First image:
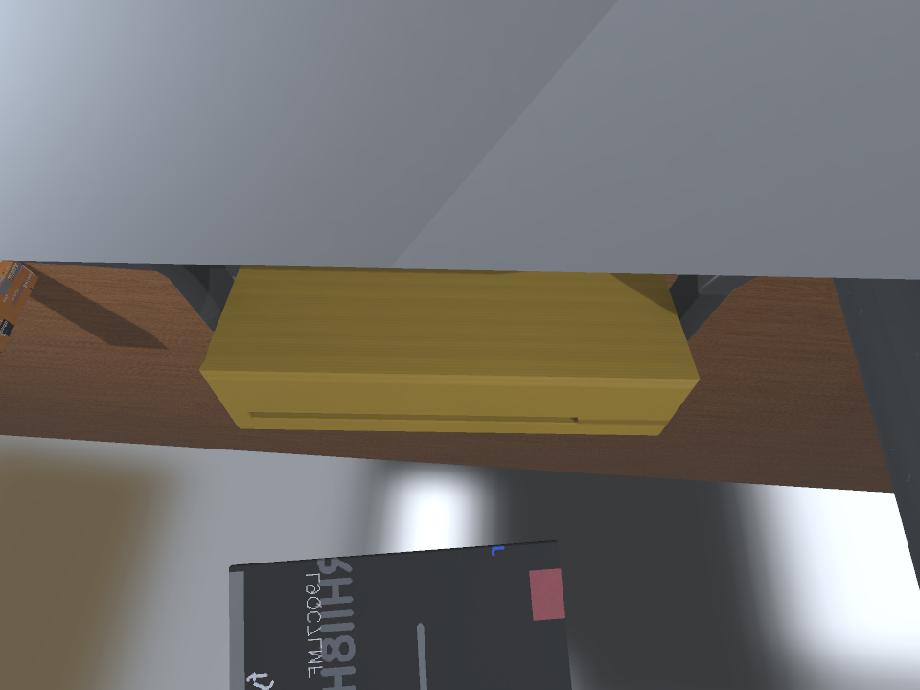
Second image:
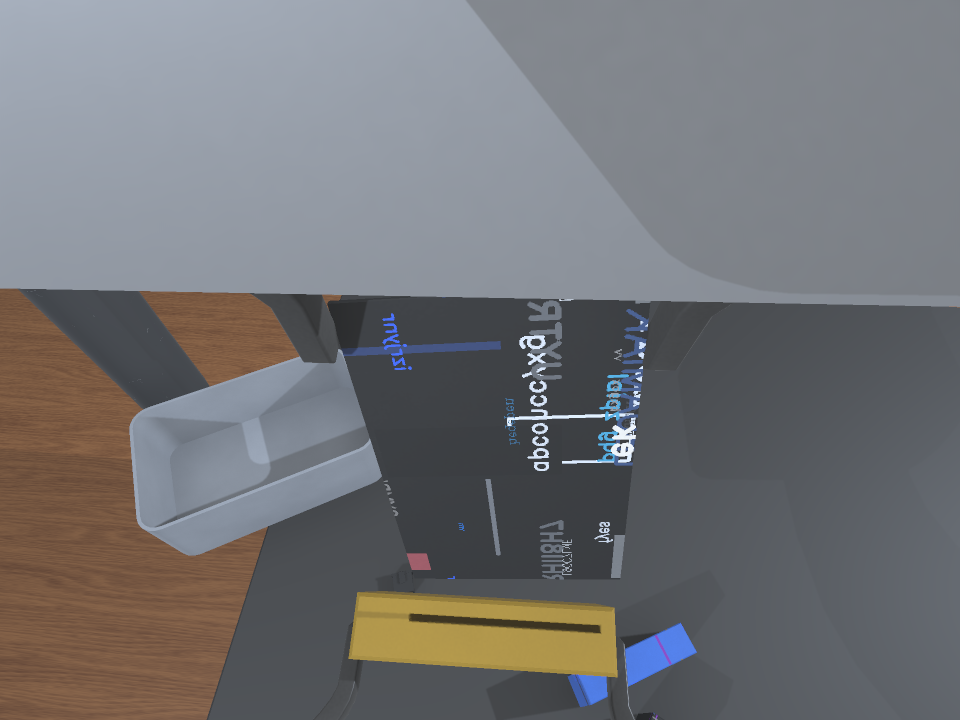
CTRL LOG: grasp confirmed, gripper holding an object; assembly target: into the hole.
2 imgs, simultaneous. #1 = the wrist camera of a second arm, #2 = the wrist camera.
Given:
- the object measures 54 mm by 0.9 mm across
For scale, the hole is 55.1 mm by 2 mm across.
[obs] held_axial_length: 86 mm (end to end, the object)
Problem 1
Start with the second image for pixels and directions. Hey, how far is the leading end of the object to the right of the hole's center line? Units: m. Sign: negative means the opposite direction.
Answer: 0.003

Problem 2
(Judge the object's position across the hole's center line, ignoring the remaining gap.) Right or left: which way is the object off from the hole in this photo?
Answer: It's off to the right.

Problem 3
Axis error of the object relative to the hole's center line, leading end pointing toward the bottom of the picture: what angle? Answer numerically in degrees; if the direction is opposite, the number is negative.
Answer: 29.8

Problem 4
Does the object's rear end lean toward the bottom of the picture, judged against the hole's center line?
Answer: no

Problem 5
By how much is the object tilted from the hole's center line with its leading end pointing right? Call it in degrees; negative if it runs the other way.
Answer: 3.4

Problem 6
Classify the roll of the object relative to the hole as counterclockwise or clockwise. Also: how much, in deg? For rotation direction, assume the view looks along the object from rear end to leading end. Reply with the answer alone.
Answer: counterclockwise, 1.7°

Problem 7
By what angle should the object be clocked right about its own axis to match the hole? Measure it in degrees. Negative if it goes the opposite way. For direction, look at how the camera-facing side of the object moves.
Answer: -1.7

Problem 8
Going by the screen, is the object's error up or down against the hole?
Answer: The error is up on the screen.

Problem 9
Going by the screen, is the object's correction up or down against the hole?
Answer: The correction is down on the screen.

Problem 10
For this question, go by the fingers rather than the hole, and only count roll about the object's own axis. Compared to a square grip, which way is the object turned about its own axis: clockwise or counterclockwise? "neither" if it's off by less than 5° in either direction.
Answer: neither
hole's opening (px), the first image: (414,418)
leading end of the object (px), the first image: (395,553)
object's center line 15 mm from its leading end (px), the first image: (399,650)
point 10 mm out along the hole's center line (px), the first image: (410,474)
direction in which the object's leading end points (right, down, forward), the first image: [-0.07, -0.99, 0.14]
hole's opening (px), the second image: (503,623)
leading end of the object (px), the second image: (515,577)
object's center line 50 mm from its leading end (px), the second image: (500,445)
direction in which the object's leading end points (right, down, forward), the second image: [0.10, 0.80, 0.59]
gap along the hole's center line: 0.019 m
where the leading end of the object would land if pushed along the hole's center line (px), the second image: (514,578)
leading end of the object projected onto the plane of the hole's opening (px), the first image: (403,449)

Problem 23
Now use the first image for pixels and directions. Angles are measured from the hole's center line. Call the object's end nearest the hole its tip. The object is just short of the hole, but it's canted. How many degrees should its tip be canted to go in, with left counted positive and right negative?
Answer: -7.5°

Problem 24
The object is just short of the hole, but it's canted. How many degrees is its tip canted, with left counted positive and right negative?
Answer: +7.5°
